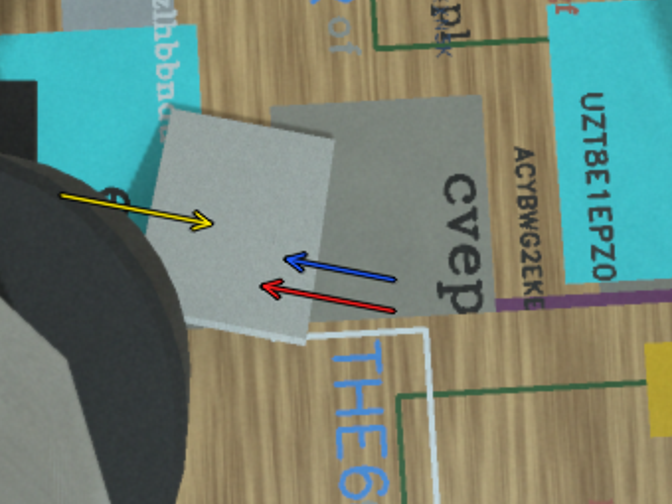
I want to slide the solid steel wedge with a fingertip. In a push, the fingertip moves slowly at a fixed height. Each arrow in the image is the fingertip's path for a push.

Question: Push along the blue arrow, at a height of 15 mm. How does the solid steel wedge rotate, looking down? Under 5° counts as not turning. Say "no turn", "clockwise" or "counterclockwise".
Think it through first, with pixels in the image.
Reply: The push goes from (393, 279) to (287, 259).
In the image, it goes mostly left.
The center of mass is at (230, 248).
The push's line passes through the center of mass.
Pushing left, through the center of mass, slides it with almost no turn.
Answer: no turn
